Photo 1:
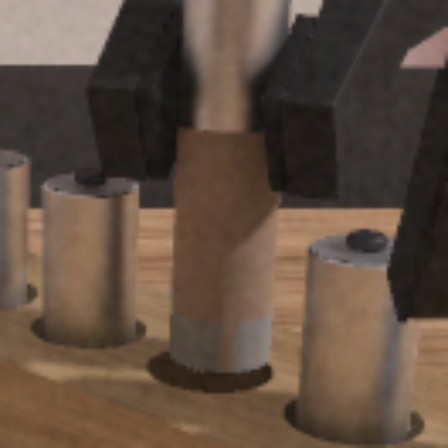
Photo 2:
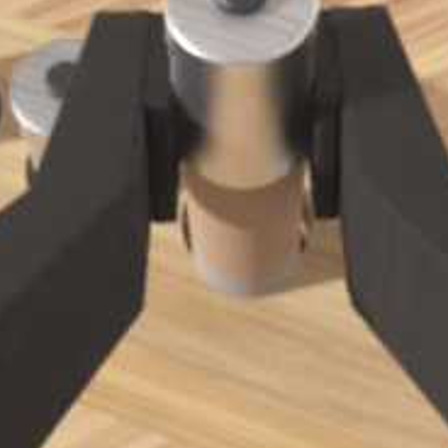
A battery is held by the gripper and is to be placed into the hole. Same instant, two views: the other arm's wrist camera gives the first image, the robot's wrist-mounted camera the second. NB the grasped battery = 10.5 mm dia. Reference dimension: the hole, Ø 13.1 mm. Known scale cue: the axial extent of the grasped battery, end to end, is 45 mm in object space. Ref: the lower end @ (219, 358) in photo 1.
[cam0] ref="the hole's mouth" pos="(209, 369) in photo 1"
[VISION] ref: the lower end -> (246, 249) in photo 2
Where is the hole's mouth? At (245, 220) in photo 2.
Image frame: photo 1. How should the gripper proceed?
Shift the battery 0.9 mm to the left and 3.0 mm toward the viewer. Then push it straight in.
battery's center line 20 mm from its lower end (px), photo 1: (228, 170)
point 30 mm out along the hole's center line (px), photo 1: (223, 76)
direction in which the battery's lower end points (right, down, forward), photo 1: [-0.01, 0.96, 0.29]
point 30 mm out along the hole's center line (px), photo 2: (242, 64)
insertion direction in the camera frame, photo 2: [0.01, 0.50, 0.86]
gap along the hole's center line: 0.2 mm
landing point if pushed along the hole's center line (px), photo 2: (246, 249)
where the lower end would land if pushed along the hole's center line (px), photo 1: (219, 359)
